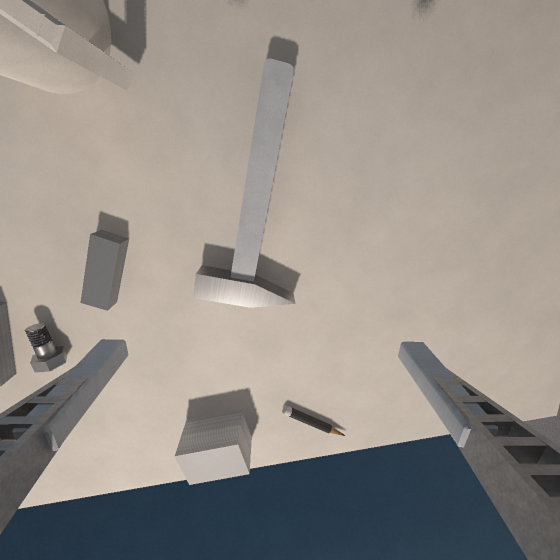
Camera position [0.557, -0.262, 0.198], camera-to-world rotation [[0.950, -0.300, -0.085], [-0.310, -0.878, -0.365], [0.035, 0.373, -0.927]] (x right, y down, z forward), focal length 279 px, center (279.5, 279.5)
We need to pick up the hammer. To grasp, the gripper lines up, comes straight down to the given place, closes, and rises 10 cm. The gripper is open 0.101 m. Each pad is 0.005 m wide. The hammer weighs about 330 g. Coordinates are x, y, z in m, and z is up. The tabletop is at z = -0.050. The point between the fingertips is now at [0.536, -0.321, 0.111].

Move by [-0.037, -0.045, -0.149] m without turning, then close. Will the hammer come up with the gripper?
No

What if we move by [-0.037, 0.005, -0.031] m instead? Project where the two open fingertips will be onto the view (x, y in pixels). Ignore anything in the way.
[83, 322] and [296, 324]

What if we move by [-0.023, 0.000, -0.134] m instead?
[179, 257] and [302, 259]

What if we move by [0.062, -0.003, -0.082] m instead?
[281, 244] and [439, 248]

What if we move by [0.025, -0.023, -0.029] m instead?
[227, 334] and [431, 336]

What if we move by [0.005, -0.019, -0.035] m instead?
[188, 332] and [385, 334]

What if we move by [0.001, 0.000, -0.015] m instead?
[147, 324] and [385, 327]

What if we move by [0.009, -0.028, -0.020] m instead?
[196, 364] and [408, 365]

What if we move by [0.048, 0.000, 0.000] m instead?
[252, 308] and [529, 312]
